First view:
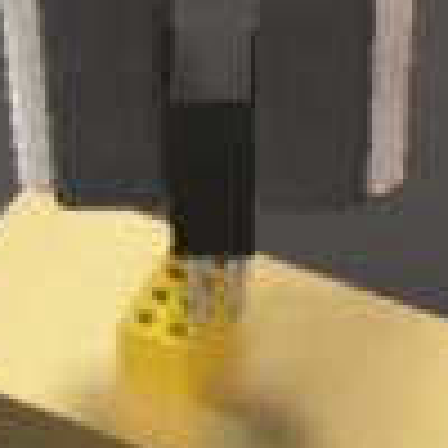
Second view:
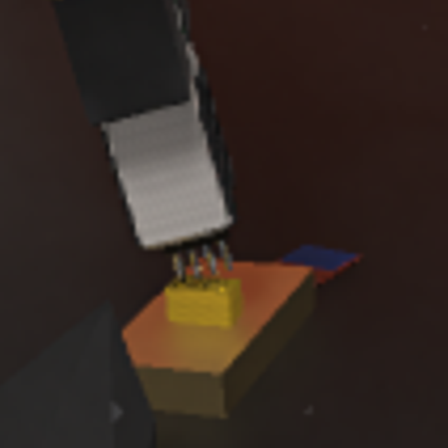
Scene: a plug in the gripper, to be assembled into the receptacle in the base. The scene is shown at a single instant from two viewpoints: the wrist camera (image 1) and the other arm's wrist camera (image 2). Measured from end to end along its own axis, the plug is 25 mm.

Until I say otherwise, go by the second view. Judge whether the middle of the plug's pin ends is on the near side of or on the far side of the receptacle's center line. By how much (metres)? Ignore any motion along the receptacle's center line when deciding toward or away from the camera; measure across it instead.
far side, 0.0031 m
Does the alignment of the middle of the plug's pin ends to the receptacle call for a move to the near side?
yes
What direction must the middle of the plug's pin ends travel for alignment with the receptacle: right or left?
left
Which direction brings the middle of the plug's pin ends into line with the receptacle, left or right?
left
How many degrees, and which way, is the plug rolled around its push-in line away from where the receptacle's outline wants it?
23° counterclockwise.
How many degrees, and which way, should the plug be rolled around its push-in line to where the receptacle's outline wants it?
23° clockwise.
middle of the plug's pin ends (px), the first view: [216, 286]
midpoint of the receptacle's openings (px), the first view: [185, 288]
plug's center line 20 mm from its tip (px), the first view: [212, 109]
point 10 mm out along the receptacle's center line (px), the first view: [188, 216]
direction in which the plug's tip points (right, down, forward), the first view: [0.02, 0.87, 0.50]
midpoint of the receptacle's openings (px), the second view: [203, 283]
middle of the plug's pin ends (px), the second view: [206, 272]
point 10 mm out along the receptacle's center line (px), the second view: [199, 241]
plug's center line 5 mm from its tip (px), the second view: [200, 252]
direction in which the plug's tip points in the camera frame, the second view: [0.18, 0.87, 0.45]
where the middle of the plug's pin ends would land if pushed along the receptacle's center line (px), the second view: [207, 278]
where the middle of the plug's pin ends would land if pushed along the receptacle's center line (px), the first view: [215, 296]
